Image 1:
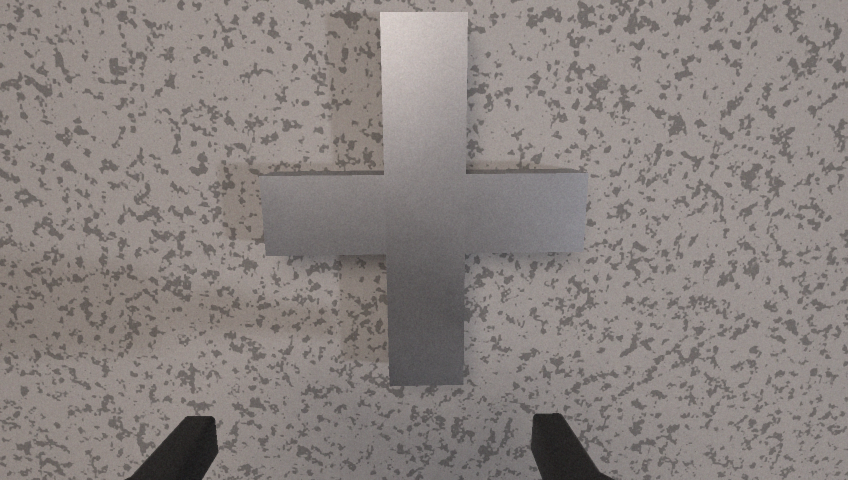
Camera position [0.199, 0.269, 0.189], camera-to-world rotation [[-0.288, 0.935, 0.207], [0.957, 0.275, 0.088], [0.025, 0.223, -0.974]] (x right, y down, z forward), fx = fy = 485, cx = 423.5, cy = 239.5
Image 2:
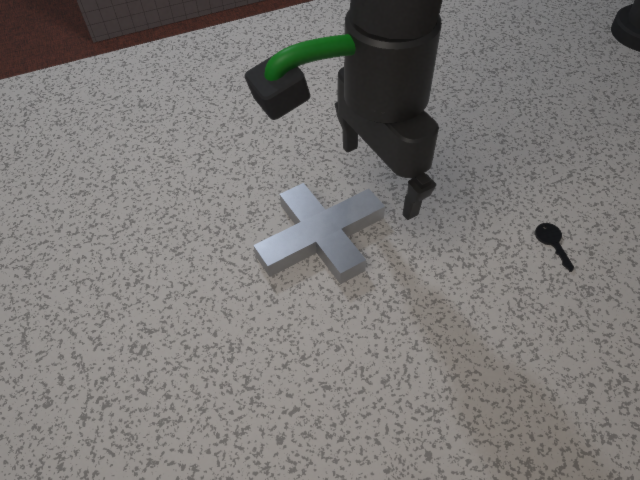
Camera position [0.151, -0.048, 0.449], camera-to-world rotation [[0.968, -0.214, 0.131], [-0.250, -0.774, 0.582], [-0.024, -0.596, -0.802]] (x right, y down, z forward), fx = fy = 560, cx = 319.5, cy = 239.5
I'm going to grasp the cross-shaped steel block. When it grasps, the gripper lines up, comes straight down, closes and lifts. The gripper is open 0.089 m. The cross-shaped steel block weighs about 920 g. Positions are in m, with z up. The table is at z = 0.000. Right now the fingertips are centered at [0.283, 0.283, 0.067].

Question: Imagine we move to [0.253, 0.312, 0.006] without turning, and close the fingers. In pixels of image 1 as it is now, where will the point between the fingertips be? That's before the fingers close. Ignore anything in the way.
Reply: [478, 294]

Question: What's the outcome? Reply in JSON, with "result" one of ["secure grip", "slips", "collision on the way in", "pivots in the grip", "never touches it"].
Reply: {"result": "pivots in the grip"}
